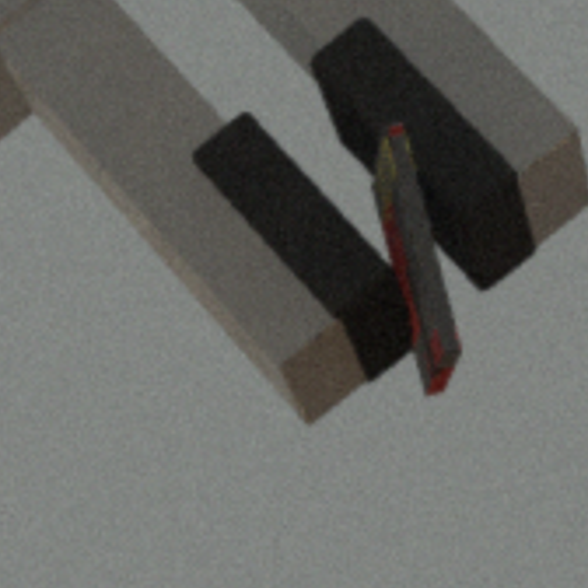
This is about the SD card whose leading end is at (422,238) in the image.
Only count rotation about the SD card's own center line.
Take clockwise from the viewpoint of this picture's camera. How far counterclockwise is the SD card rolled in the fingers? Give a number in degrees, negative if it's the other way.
-25.1
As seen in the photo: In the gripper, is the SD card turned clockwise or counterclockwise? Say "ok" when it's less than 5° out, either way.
Clockwise
